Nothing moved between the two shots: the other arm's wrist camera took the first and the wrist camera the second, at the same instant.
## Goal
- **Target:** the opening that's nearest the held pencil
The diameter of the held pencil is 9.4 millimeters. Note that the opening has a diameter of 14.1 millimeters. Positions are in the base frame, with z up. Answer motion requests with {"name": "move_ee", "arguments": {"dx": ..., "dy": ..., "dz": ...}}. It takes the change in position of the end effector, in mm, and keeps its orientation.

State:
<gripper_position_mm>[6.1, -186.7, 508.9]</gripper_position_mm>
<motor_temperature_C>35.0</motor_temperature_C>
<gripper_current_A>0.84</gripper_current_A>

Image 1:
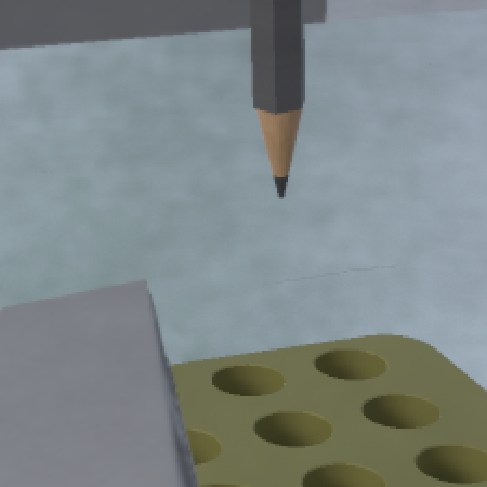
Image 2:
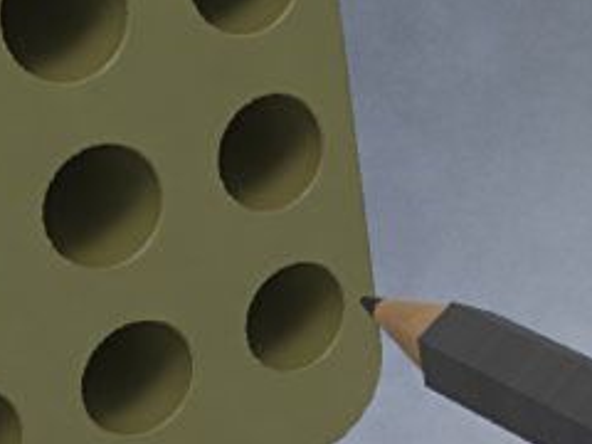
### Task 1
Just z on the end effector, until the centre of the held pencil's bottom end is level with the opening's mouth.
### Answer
{"name": "move_ee", "arguments": {"dx": 0.0, "dy": 0.0, "dz": -43.3}}
